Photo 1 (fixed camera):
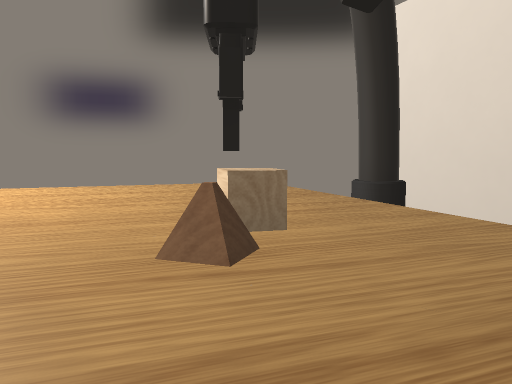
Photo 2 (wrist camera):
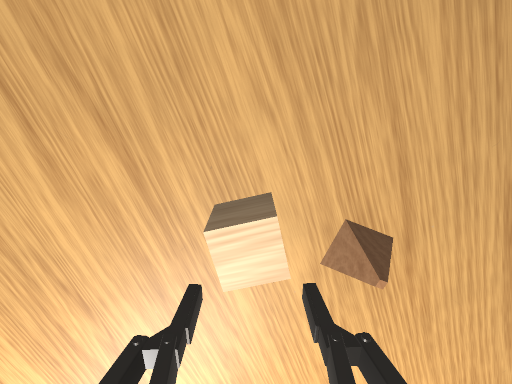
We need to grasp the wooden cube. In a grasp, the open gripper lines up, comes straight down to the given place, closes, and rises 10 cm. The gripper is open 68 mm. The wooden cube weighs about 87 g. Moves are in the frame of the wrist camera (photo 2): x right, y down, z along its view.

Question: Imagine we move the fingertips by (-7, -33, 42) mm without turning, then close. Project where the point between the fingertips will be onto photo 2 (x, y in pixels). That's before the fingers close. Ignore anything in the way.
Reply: (244, 231)

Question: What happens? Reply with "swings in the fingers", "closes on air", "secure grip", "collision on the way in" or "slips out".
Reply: secure grip
